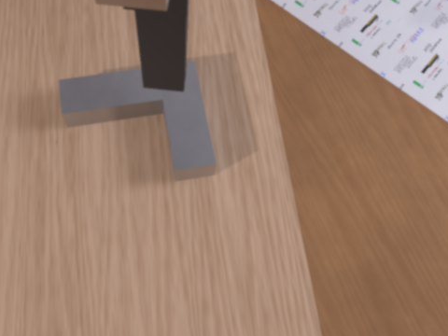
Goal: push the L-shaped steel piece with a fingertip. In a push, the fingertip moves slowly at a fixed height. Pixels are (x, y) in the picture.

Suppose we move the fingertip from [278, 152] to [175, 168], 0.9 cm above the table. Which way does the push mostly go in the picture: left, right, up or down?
left

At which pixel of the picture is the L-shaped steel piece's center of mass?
[150, 109]

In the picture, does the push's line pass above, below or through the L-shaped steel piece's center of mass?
Below it

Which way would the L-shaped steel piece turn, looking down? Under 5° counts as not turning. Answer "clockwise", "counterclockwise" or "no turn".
clockwise
